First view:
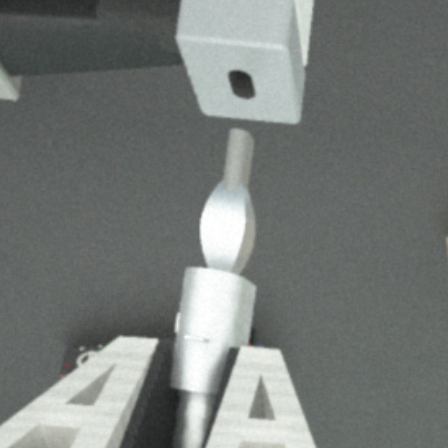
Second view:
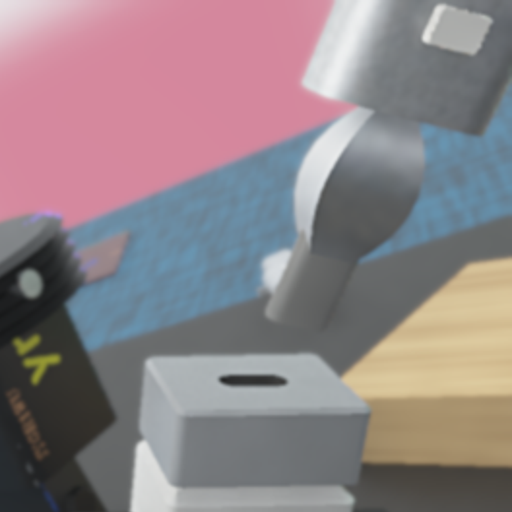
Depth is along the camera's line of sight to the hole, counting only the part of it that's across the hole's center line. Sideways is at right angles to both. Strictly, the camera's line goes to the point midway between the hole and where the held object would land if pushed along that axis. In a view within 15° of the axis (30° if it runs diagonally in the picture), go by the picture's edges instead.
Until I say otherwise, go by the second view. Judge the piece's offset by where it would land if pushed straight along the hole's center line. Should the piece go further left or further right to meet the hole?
left

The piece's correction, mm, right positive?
-2.7 mm

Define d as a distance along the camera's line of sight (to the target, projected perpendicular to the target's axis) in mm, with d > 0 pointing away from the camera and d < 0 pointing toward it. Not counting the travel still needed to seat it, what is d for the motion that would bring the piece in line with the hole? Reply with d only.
-1.2

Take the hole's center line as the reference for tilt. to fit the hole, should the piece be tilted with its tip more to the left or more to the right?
right

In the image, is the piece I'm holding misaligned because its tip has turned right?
No
